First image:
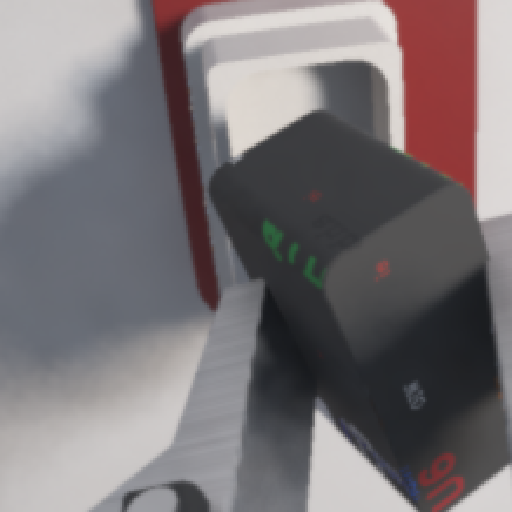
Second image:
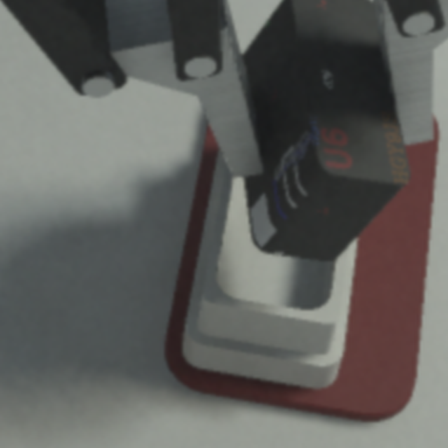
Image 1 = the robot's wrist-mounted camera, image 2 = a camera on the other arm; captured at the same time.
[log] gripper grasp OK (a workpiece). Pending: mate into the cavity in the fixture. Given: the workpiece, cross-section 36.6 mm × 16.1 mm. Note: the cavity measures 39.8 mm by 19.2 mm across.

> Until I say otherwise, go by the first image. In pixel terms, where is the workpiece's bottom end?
(321, 269)
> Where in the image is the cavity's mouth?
(317, 215)
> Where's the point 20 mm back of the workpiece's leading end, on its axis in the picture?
(420, 350)
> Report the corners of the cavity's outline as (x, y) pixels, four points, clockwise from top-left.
(222, 77), (387, 55), (397, 331), (259, 355)
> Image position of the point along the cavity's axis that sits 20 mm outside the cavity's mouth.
(351, 302)
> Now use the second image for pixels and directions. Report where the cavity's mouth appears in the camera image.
(286, 204)
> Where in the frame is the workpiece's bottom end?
(283, 161)
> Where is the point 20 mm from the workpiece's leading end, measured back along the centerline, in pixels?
(337, 95)
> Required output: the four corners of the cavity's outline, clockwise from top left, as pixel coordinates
(247, 103), (354, 122), (329, 314), (212, 294)
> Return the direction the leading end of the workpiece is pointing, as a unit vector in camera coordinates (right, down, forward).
[-0.41, 0.60, 0.69]
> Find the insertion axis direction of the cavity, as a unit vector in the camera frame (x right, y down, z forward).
[-0.09, 0.66, 0.75]
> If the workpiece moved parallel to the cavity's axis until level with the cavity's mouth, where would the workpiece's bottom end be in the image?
(275, 203)
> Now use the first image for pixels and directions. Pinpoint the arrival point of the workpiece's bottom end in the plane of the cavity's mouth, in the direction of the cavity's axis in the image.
(303, 218)
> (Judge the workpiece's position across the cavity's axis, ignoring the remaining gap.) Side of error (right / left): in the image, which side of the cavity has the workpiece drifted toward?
Left
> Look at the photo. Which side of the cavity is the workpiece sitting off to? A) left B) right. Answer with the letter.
A
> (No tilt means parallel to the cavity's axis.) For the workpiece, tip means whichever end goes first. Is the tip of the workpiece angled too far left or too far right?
Too far left
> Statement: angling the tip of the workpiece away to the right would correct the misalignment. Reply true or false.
true
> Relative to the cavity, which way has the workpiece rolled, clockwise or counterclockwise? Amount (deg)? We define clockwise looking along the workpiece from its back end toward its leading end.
Counterclockwise, 16°
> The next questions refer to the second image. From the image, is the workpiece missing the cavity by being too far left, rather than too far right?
Yes
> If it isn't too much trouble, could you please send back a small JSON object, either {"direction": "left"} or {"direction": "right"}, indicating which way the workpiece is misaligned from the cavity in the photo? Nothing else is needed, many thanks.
{"direction": "left"}
